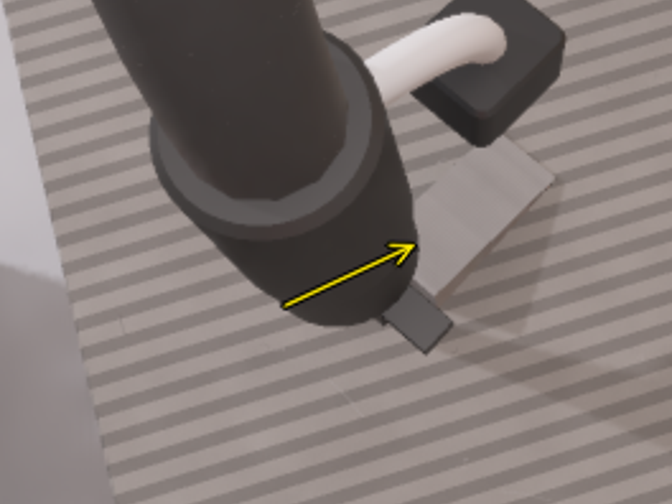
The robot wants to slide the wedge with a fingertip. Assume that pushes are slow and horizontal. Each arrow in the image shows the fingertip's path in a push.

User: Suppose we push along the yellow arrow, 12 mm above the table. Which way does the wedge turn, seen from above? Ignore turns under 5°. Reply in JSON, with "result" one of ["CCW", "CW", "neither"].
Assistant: {"result": "neither"}
